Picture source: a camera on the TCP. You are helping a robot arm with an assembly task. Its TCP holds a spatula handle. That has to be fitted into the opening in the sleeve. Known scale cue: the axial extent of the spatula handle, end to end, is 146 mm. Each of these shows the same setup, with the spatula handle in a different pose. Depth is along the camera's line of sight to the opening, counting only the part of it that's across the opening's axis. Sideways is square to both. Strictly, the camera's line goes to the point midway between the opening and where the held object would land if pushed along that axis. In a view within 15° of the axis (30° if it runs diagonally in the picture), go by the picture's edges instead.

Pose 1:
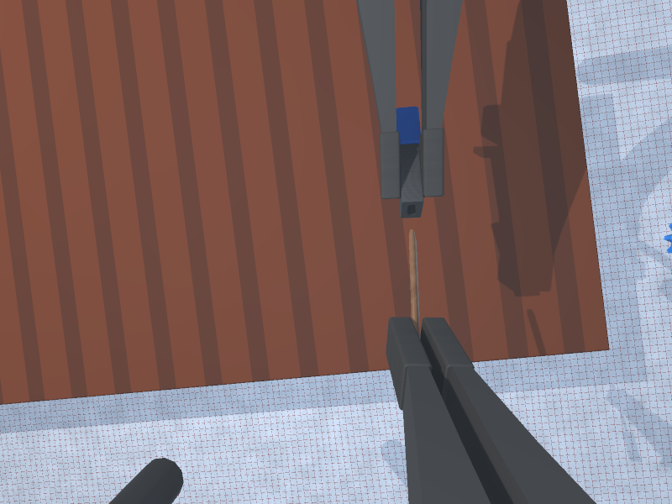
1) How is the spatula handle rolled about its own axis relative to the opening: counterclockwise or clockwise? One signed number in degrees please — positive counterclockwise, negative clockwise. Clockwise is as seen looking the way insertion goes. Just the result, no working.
+11

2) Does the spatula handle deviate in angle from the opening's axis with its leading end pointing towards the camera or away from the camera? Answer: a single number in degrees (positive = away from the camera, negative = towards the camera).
+1

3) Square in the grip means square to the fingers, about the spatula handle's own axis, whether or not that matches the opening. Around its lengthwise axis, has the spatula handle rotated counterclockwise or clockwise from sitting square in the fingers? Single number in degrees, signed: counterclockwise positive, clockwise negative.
+21

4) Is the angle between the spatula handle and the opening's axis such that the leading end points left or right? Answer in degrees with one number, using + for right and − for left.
+2
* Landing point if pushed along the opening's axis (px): [411, 213]
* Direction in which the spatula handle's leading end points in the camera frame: [0.07, -0.90, 0.42]

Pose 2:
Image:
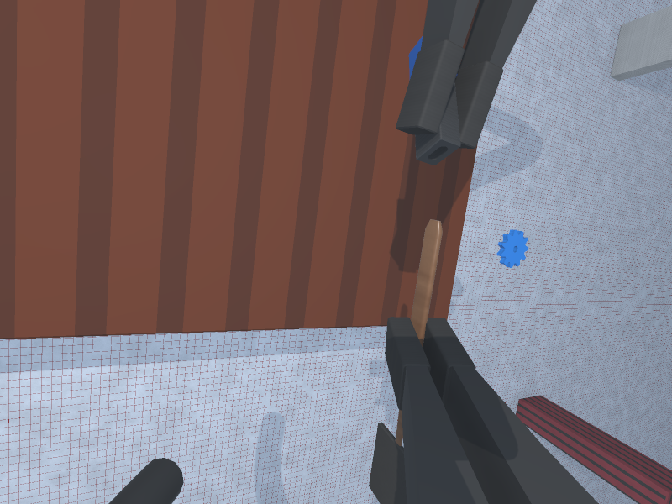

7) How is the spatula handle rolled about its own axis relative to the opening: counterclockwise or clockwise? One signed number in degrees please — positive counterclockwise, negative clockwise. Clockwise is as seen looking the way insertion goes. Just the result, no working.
-5

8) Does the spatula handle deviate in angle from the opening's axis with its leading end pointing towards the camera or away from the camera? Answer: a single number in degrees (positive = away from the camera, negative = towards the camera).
-28

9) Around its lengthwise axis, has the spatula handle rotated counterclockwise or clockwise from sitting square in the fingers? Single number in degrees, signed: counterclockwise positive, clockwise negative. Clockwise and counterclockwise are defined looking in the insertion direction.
-26

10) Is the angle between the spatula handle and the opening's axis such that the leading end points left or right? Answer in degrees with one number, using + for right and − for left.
+13
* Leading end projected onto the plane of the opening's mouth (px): [431, 157]
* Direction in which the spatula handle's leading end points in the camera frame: [0.10, -0.97, -0.20]

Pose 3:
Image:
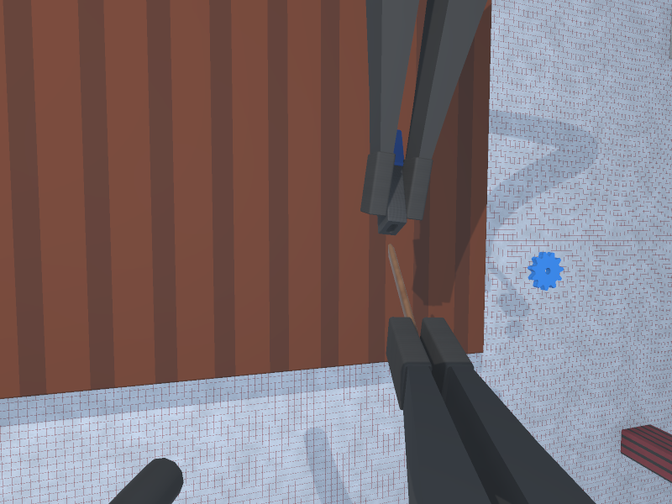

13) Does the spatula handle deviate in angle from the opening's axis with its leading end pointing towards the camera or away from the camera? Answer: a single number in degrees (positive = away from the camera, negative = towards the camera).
+16

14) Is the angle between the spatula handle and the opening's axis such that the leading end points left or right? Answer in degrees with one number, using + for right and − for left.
-9
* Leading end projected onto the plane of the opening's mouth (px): [388, 232]
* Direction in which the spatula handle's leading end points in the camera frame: [-0.10, -0.75, 0.65]

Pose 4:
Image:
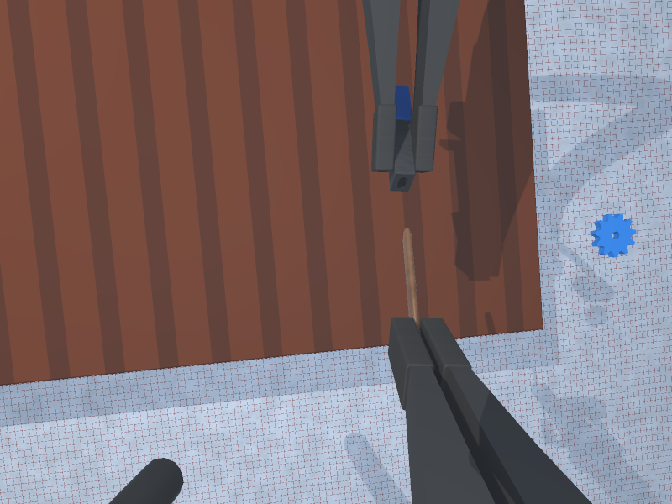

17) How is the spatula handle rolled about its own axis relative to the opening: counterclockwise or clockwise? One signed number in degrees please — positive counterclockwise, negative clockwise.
0

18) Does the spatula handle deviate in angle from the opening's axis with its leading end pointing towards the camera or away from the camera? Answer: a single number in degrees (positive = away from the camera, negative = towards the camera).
0

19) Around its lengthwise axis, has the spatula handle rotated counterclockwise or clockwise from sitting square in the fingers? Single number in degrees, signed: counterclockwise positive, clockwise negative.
0

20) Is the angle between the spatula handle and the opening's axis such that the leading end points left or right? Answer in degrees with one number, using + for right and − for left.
0
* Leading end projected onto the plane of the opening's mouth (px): [402, 183]
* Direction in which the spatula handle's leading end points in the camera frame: [0.01, -0.92, 0.39]

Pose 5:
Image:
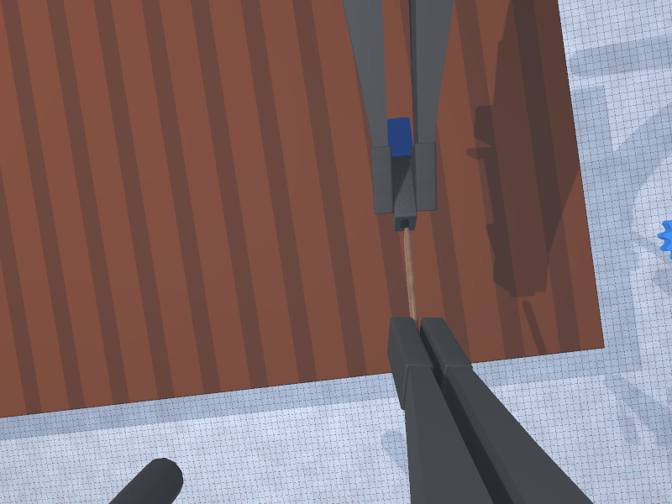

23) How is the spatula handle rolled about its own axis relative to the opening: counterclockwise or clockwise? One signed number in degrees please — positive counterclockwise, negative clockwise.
0

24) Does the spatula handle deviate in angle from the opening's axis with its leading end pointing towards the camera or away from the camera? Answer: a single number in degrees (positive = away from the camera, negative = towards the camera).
0

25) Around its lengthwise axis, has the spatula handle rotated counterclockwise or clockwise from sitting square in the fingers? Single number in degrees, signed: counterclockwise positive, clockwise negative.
+9

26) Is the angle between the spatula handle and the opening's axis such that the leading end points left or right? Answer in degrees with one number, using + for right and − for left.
0
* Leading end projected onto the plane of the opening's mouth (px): [405, 224]
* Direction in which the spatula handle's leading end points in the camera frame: [0.01, -0.92, 0.39]

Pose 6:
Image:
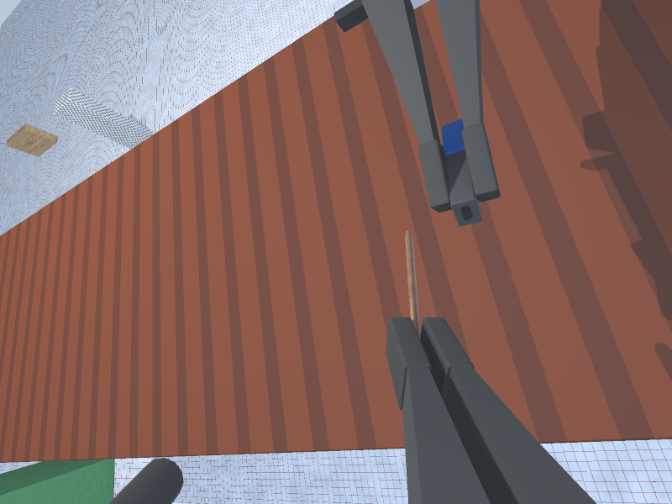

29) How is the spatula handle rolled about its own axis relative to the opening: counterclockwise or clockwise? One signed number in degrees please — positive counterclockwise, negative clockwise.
-9

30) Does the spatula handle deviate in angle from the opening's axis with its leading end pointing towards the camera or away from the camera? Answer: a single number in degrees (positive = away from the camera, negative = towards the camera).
-11

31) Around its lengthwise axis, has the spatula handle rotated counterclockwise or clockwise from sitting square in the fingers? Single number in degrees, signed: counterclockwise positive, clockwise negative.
+23

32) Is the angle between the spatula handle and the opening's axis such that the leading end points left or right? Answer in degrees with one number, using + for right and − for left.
-3
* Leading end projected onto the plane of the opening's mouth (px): [408, 229]
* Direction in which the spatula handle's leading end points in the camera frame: [0.04, -0.89, 0.45]

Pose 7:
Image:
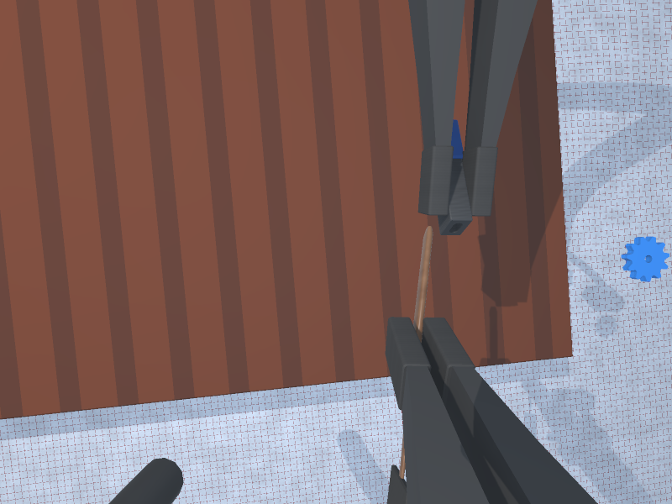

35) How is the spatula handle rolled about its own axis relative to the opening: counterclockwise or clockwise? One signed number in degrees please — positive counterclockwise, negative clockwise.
0

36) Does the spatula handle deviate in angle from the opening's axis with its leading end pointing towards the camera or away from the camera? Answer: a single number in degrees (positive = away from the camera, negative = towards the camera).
-2

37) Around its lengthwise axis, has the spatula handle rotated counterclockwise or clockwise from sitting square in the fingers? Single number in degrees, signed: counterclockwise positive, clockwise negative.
+1

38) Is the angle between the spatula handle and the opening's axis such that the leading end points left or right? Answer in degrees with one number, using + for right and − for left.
+12
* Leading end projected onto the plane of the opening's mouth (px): [428, 226]
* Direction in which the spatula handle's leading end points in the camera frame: [0.19, -0.93, 0.30]

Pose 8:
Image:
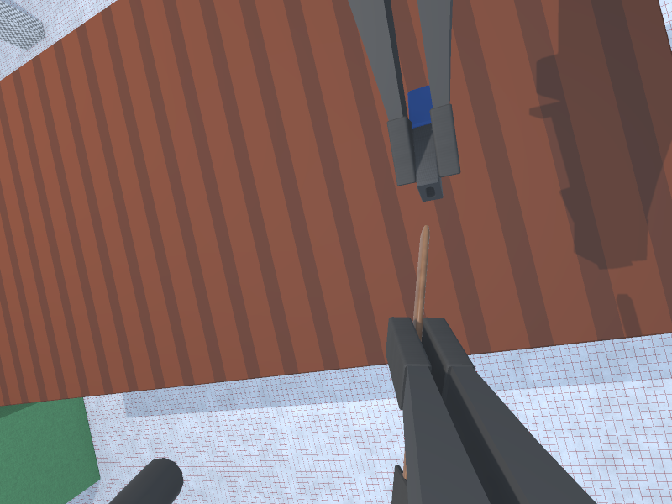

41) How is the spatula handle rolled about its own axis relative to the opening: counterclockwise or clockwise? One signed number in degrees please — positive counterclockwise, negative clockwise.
-25

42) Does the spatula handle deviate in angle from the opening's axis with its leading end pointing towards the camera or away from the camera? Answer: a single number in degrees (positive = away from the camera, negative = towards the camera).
-2

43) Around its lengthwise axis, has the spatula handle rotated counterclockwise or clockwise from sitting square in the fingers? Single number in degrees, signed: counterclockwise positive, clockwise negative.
0

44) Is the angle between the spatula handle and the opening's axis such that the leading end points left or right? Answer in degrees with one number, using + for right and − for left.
+8
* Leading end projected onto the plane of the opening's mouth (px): [423, 193]
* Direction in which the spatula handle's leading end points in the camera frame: [0.16, -0.94, 0.30]
